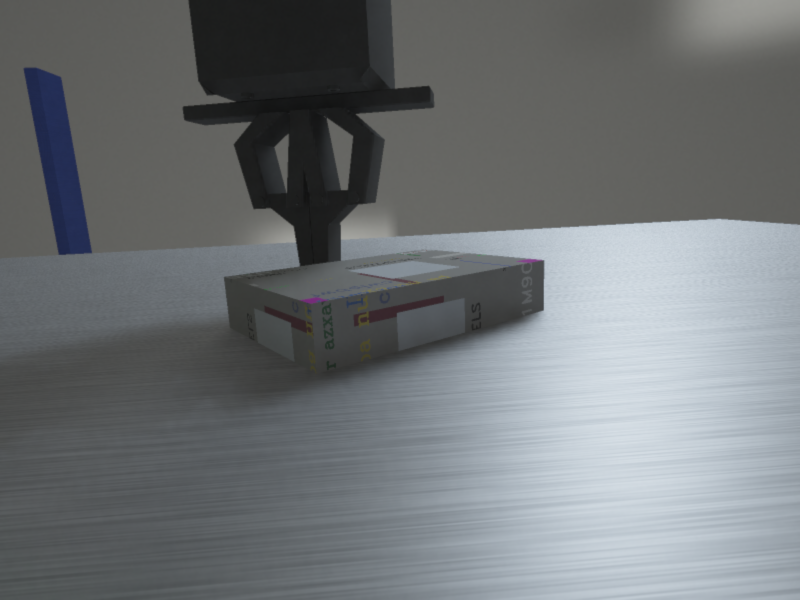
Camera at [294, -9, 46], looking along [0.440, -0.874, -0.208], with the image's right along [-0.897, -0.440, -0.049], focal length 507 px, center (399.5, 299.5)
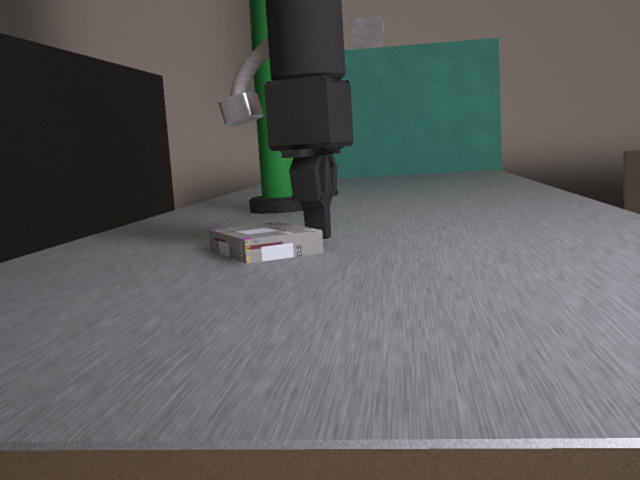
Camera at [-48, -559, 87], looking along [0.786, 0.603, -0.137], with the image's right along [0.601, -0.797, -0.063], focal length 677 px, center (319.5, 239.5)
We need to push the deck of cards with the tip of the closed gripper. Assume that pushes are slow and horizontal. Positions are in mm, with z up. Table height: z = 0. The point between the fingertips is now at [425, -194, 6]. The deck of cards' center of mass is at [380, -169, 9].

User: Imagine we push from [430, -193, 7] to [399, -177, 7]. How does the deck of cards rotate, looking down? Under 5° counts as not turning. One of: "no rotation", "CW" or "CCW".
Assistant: no rotation
